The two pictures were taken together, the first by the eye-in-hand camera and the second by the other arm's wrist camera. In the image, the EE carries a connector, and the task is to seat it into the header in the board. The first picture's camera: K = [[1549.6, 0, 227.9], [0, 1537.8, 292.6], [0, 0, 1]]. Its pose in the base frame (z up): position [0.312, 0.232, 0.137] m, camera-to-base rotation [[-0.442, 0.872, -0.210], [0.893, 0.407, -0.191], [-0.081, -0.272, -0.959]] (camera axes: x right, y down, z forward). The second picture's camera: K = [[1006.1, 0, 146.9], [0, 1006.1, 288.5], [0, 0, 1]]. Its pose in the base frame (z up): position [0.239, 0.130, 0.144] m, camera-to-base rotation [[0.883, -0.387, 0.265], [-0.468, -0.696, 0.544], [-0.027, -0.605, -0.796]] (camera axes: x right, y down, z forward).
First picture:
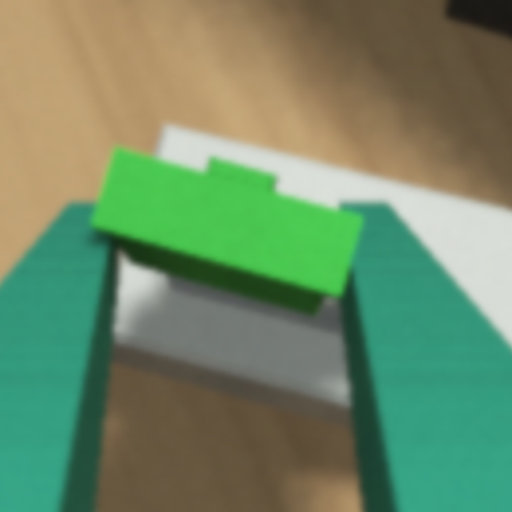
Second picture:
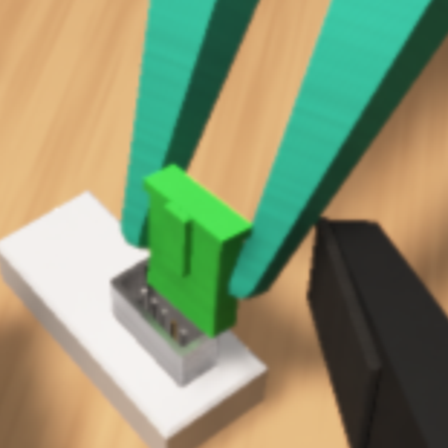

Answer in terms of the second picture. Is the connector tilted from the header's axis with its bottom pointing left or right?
Left

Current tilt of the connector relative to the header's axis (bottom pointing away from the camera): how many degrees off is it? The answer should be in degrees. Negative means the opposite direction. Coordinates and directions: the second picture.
-10

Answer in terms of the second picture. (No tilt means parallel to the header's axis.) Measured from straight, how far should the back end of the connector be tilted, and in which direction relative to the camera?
10°, toward the camera

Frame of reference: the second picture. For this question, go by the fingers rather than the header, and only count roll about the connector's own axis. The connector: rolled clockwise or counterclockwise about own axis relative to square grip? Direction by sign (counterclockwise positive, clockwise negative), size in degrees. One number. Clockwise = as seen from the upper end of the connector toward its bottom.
-16

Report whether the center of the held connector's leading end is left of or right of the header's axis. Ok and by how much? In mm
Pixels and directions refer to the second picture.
Right, 4.1 mm

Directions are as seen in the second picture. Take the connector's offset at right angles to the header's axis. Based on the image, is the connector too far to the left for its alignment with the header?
No

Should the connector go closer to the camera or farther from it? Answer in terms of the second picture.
Farther

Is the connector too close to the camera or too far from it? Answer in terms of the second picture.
Too close

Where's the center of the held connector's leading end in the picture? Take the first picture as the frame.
(230, 260)

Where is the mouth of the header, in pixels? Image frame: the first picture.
(279, 242)

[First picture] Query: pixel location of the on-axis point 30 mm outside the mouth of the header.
(254, 92)

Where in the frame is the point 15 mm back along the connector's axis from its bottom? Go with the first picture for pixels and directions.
(227, 231)

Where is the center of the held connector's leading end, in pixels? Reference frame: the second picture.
(191, 304)

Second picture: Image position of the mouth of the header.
(163, 305)

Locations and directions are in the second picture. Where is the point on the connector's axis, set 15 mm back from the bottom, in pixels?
(195, 227)

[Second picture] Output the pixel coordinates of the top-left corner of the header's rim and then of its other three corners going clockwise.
(118, 281), (145, 265), (210, 329), (182, 348)

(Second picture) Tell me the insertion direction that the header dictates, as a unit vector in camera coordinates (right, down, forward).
[0.03, 0.60, 0.80]

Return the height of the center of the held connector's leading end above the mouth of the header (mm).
1.2 mm

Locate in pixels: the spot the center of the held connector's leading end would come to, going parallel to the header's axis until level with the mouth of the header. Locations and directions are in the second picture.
(190, 308)

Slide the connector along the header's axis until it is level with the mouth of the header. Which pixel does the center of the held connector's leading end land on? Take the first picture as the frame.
(231, 265)

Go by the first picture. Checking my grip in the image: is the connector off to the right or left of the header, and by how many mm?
Left, 4.1 mm
